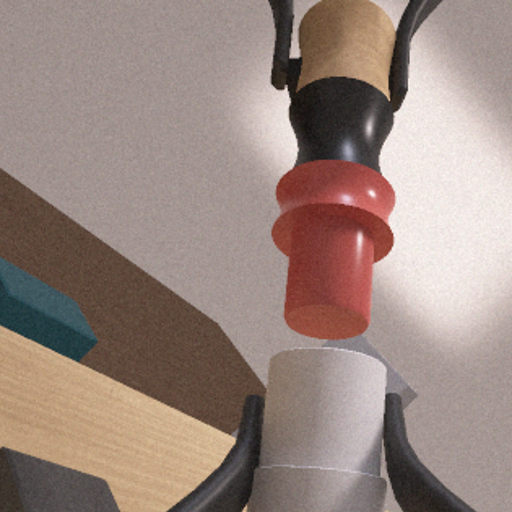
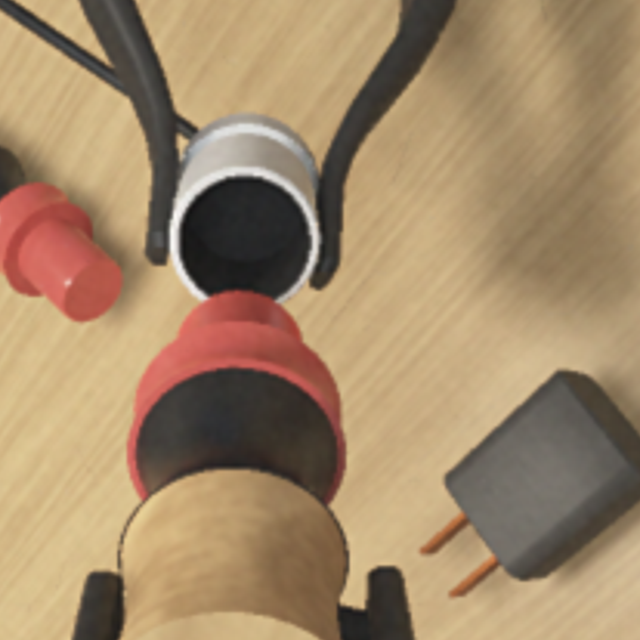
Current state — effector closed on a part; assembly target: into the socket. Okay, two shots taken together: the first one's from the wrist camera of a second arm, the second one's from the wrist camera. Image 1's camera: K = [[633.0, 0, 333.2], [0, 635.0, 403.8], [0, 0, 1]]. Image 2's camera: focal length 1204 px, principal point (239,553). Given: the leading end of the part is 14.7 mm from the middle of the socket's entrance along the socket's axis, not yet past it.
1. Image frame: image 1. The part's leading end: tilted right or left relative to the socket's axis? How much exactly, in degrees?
right, 0.7°
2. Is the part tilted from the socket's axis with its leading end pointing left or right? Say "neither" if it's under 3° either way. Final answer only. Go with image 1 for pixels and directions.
neither
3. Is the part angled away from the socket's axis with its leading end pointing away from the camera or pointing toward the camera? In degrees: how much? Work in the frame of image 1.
toward, 3.7°
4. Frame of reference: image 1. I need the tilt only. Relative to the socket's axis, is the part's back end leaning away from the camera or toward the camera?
away
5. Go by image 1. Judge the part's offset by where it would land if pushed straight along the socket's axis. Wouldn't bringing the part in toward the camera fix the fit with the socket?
Yes
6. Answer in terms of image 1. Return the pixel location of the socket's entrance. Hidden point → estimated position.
(328,365)
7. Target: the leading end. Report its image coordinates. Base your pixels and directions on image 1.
(326,323)
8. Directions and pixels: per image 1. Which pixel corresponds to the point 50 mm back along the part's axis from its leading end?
(338,151)
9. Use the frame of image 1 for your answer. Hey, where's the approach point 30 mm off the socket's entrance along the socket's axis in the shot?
(338,240)
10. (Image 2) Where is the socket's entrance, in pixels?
(244,243)
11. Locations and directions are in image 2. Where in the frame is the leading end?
(239,349)
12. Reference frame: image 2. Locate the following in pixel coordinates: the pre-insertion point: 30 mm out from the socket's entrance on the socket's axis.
(241,304)
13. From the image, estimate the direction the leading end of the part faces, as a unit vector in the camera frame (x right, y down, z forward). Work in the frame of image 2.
[0.01, -0.58, 0.81]
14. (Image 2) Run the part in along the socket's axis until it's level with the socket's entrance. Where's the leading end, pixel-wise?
(241,317)
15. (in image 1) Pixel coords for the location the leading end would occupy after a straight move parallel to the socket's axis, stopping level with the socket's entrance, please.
(321,381)
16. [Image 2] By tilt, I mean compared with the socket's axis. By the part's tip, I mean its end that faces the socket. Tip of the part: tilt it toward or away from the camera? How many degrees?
Away, 3.8°
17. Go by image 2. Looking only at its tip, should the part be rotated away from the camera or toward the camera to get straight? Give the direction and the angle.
Away from the camera, 3.8°
